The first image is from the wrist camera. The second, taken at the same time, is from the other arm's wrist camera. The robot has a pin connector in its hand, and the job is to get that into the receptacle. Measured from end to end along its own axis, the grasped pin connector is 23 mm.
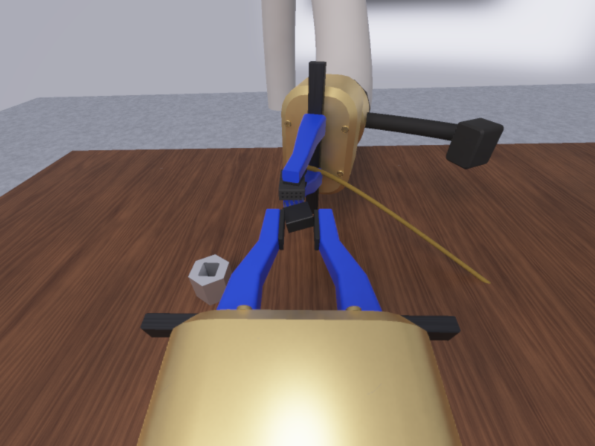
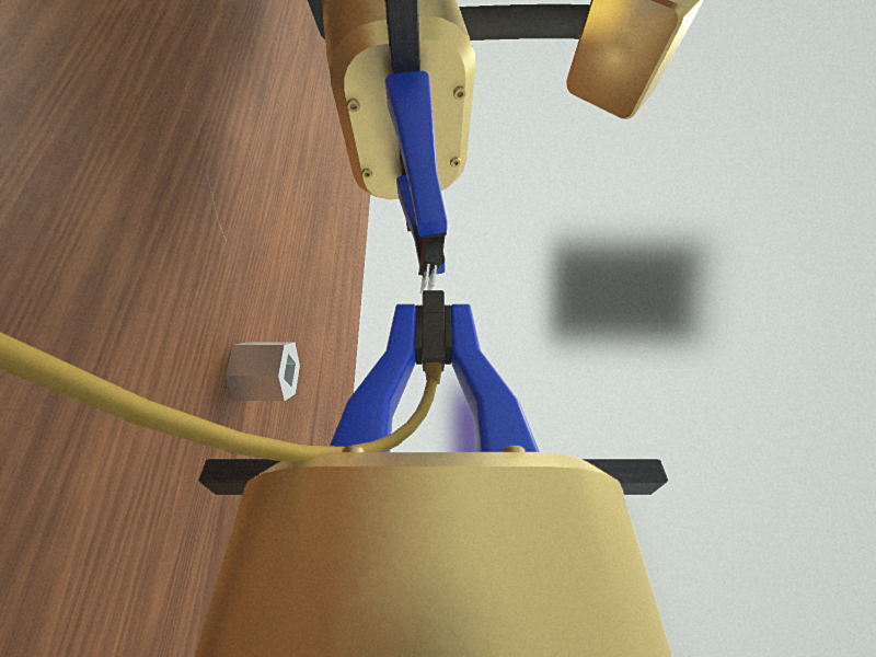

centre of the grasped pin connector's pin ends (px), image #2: (427, 289)
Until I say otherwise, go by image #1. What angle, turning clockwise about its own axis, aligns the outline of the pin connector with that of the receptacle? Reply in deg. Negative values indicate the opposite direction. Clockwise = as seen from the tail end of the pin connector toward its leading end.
12
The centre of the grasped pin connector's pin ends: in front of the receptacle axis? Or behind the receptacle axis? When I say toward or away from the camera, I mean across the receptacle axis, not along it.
behind
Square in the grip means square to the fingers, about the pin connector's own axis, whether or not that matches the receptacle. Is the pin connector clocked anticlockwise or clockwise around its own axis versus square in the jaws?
anticlockwise
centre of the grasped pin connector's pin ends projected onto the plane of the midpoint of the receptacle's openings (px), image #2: (426, 298)
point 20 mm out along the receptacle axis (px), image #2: (433, 252)
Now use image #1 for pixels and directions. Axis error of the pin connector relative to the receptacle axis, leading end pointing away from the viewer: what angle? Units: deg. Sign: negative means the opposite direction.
7
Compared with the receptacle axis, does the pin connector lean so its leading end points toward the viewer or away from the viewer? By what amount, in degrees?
away, 7 deg
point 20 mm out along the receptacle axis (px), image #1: (290, 217)
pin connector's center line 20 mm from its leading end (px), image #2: (433, 238)
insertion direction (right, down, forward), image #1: [0.02, -0.63, 0.78]
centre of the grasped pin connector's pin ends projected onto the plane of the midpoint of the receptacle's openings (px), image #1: (293, 198)
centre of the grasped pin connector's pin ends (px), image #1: (293, 202)
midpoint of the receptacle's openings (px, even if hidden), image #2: (433, 300)
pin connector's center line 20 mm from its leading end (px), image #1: (299, 221)
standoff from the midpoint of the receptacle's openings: 3.5 mm
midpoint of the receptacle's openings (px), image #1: (291, 195)
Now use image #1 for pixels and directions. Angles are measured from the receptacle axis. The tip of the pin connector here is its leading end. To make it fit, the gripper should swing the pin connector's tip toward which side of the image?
Right
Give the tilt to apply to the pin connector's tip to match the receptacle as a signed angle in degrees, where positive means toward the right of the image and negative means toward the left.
+9°
